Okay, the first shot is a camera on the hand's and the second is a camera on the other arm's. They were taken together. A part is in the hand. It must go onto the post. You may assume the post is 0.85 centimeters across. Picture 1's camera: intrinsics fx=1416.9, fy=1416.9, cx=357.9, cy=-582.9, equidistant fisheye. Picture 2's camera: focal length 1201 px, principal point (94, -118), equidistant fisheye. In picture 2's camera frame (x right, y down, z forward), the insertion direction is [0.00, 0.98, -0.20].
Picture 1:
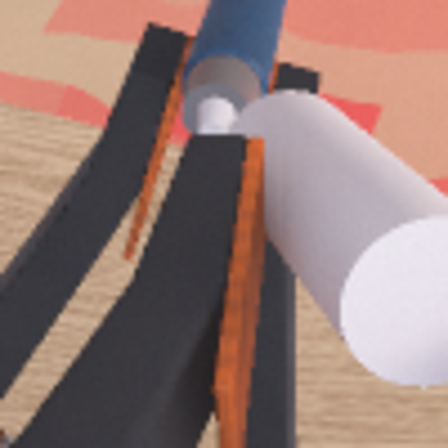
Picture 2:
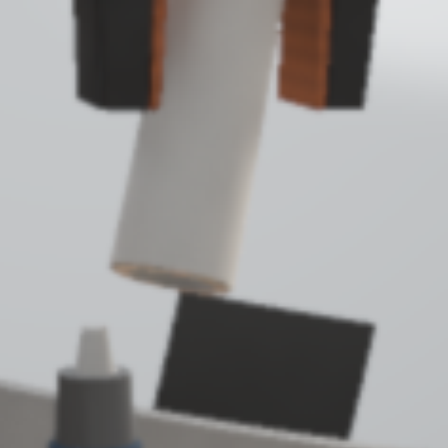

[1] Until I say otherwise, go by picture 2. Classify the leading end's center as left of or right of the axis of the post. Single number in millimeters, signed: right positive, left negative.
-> 8

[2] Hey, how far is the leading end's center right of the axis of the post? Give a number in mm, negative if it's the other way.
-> 8

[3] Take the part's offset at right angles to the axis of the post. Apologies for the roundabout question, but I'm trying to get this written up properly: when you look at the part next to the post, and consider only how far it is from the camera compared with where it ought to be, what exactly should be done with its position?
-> Move it closer to the camera

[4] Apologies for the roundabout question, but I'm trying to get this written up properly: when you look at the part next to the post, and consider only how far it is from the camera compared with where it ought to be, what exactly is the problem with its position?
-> It's too far from the camera

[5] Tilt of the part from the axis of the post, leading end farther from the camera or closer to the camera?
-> Closer

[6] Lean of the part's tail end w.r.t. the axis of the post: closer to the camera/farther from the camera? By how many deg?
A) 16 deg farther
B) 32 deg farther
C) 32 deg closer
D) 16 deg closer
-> A
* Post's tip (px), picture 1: (210, 133)
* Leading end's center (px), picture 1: (288, 151)
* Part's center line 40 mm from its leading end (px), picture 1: (402, 272)
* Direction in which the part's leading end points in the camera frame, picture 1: [-0.26, 0.26, 0.93]
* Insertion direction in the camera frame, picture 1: [0.02, 0.07, 1.00]
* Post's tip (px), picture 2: (94, 325)
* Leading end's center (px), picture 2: (170, 280)
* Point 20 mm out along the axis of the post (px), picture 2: (93, 134)
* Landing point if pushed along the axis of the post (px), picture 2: (170, 321)
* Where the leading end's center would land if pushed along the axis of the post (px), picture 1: (290, 134)
